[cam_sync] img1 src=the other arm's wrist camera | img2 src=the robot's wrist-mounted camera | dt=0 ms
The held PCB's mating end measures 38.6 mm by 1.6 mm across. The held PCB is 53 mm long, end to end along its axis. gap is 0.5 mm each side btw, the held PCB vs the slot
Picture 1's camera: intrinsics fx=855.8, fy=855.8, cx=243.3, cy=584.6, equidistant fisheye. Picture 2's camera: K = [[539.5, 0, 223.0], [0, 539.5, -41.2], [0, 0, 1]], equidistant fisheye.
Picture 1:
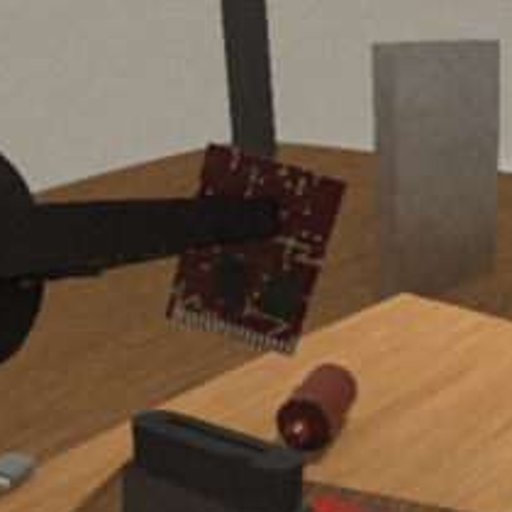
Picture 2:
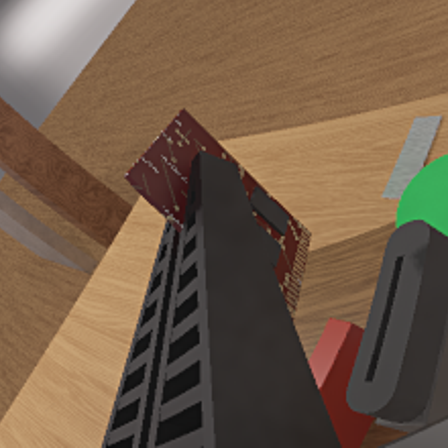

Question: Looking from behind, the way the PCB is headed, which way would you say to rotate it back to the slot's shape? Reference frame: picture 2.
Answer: Clockwise.
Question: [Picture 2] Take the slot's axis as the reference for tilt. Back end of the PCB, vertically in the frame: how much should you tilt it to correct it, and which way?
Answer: 11°, down
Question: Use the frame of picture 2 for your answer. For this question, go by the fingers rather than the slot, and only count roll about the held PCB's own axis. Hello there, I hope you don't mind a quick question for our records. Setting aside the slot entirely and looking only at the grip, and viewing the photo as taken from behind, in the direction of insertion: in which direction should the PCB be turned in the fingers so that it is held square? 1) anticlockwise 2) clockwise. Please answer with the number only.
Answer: 2
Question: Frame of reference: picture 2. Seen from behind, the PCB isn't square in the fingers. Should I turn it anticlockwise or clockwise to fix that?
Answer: clockwise
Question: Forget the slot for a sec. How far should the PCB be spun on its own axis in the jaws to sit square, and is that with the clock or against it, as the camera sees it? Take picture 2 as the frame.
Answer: 7 degrees with the clock
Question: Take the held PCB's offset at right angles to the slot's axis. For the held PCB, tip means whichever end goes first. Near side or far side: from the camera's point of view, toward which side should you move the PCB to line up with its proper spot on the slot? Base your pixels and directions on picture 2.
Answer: Near side
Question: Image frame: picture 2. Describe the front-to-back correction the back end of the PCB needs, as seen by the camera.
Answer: Leaning toward the camera
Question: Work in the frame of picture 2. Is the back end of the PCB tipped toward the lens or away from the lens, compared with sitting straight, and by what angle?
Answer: Away from the lens, 8°
